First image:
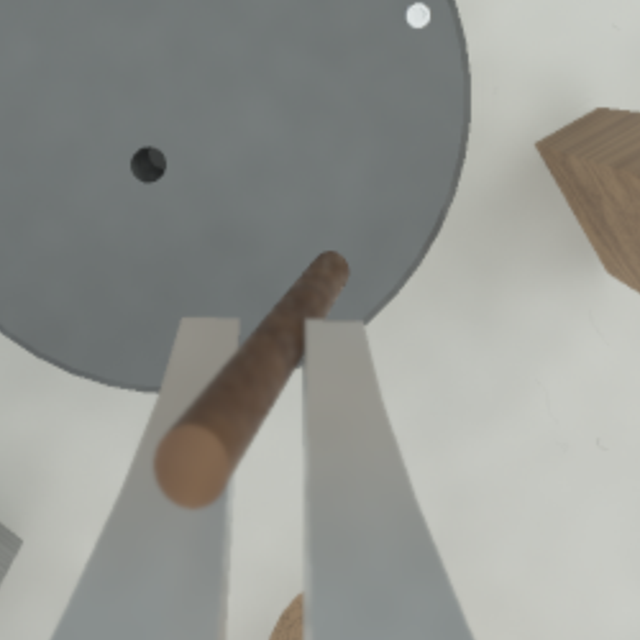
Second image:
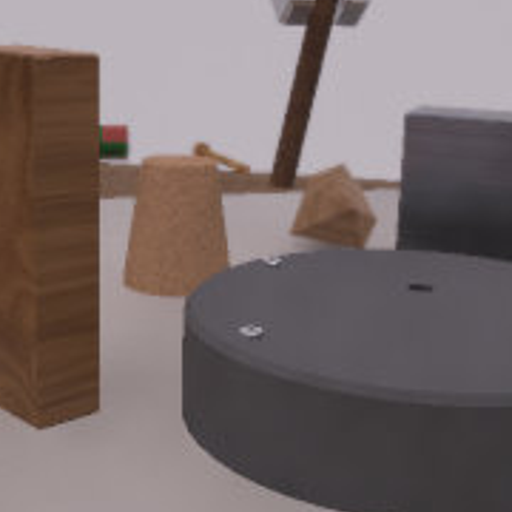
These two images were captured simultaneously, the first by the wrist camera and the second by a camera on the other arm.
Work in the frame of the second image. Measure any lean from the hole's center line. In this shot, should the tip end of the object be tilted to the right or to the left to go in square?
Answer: It should be tilted to the right.

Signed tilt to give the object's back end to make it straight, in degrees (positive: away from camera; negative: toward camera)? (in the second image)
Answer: -3.2°

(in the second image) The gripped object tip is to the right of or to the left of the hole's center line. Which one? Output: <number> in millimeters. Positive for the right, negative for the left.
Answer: -33.4

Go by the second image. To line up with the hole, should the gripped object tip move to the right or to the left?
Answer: Right
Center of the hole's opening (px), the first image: x=148, y=164
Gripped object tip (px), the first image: x=330, y=270
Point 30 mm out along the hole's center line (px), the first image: x=118, y=186
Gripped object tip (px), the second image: x=280, y=186
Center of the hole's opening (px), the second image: x=420, y=288
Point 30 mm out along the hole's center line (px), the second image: x=429, y=159
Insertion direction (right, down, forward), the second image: [-0.03, 0.97, 0.23]
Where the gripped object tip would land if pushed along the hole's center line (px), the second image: x=276, y=278
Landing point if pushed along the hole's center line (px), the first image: x=323, y=242

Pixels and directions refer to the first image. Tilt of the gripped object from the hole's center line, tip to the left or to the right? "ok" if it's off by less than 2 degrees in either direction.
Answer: Right

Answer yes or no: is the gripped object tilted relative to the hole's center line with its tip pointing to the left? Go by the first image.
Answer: No

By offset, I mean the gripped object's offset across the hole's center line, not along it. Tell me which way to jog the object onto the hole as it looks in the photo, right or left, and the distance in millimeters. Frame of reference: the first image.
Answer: Left, 30.7 millimeters

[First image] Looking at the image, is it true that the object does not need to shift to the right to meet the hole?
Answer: Yes

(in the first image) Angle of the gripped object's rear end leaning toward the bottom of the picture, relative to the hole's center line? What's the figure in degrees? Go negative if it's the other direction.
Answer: -1.1
